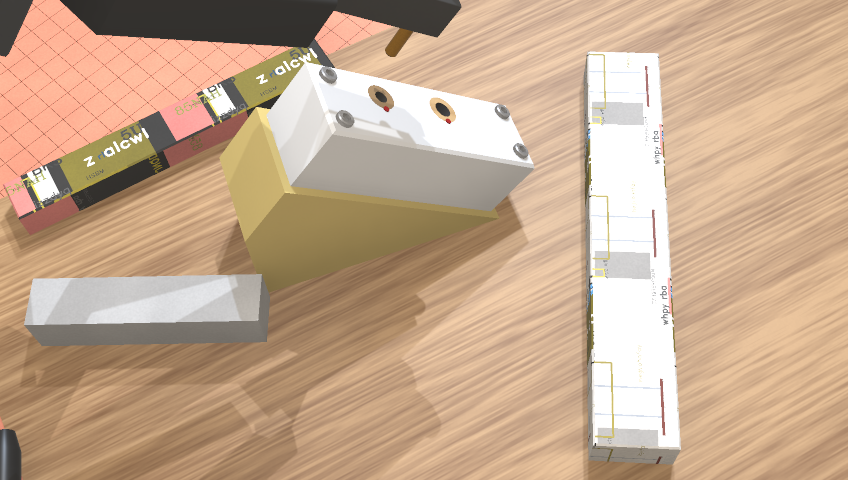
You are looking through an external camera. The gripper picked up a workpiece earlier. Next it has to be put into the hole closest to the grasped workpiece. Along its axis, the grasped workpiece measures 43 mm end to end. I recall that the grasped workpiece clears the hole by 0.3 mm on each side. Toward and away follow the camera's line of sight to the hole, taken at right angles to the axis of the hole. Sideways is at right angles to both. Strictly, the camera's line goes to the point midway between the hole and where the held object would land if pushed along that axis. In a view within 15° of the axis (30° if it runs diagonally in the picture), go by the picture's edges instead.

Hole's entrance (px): [381, 97]
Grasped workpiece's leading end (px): [389, 53]
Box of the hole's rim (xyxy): [375, 91, 387, 102]
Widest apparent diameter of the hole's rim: 14 px
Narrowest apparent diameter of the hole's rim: 8 px
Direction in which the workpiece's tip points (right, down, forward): [-0.53, 0.61, 0.59]
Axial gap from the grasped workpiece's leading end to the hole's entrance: 17 mm
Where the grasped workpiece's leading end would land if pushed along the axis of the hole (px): [359, 91]
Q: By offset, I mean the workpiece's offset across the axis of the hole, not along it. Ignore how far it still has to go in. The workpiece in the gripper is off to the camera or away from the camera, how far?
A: To the camera, 5 mm.
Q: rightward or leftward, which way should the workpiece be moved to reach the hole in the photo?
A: rightward
